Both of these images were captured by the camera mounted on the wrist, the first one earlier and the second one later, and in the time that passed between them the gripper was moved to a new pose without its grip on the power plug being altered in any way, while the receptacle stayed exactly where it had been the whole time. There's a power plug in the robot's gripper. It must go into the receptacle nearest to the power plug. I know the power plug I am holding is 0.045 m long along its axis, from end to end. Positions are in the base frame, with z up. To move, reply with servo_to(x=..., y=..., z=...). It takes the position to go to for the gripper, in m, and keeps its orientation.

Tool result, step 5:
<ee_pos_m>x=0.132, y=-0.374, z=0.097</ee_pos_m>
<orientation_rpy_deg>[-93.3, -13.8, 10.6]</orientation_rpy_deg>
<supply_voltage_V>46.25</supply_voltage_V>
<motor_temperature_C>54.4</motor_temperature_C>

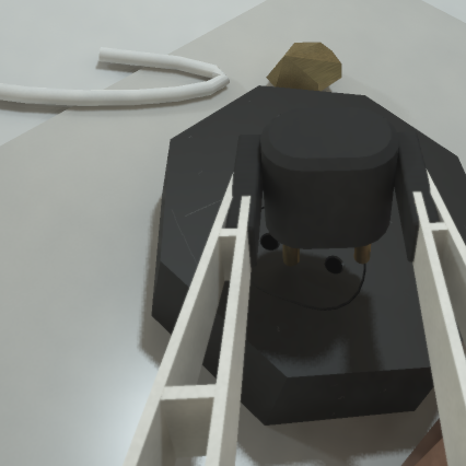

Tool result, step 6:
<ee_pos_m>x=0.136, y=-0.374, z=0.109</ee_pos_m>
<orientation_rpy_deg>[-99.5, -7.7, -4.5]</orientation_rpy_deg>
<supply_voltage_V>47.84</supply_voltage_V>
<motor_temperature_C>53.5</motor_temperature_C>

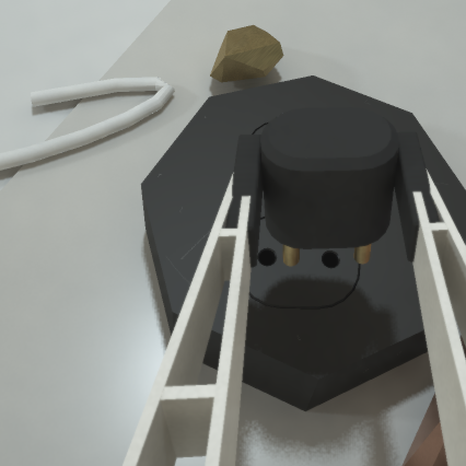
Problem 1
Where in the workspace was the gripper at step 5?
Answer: x=0.132, y=-0.374, z=0.097
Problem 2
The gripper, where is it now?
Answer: x=0.136, y=-0.374, z=0.109
